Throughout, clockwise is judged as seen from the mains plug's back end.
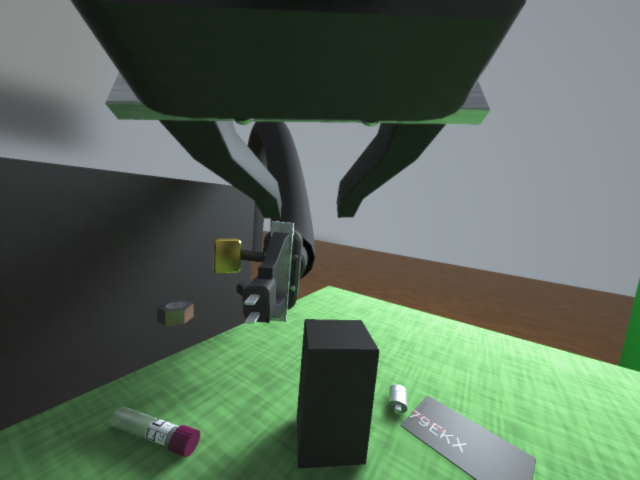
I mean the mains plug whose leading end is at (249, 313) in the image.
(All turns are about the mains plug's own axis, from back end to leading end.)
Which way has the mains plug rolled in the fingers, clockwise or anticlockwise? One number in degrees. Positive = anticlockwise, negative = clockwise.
-5.1
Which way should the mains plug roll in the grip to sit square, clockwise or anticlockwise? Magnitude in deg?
5.1° anticlockwise
